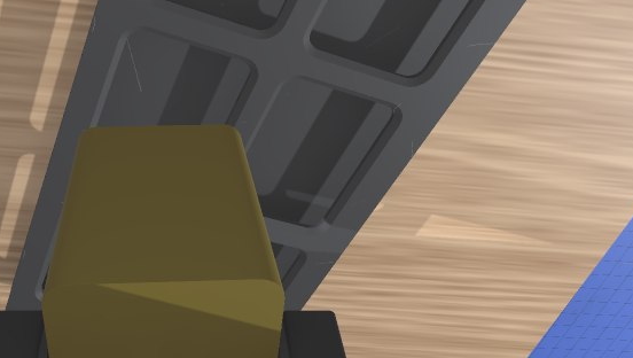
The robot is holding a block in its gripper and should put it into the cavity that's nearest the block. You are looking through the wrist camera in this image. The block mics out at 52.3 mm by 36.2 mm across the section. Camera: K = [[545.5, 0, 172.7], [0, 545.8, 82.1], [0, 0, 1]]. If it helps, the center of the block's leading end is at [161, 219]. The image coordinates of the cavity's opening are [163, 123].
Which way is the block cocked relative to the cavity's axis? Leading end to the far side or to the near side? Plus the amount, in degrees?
far side, 4.9°

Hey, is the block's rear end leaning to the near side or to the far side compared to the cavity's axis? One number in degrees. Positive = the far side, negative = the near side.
-4.9

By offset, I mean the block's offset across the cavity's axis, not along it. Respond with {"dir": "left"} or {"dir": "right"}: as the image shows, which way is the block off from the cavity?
{"dir": "left"}

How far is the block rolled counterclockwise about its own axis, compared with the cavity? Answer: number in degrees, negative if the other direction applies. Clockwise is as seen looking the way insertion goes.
19.5

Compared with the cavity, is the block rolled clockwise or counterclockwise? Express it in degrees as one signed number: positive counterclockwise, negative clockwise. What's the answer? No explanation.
19.5

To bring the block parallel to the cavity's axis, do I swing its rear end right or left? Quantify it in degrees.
left, 1.0°
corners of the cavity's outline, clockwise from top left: [130, 28], [256, 67], [190, 201], [80, 173]
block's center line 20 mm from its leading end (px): [162, 283]
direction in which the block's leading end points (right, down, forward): [-0.04, -0.44, 0.90]
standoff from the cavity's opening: 37 mm
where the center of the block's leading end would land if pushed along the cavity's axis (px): [161, 128]
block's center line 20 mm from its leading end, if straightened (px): [160, 289]
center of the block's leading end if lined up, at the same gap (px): [163, 214]
